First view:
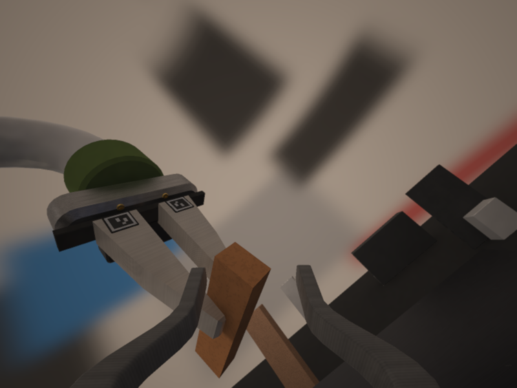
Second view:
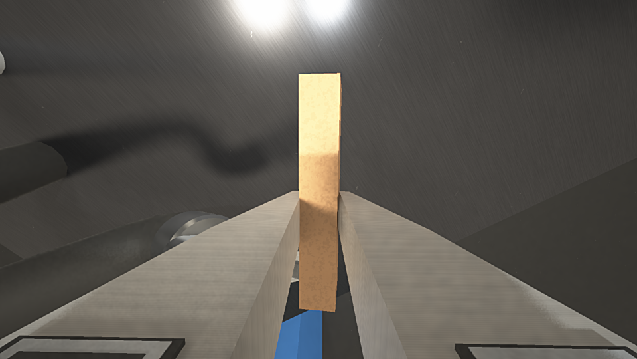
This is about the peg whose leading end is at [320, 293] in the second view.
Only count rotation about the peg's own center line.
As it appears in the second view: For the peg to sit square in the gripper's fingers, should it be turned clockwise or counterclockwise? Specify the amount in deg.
6.1 degrees counterclockwise
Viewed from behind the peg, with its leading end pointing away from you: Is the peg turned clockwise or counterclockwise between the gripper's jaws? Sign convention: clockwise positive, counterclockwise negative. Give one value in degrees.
6.1
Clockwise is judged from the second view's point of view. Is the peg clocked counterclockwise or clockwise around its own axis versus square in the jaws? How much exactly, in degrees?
6.1 degrees clockwise
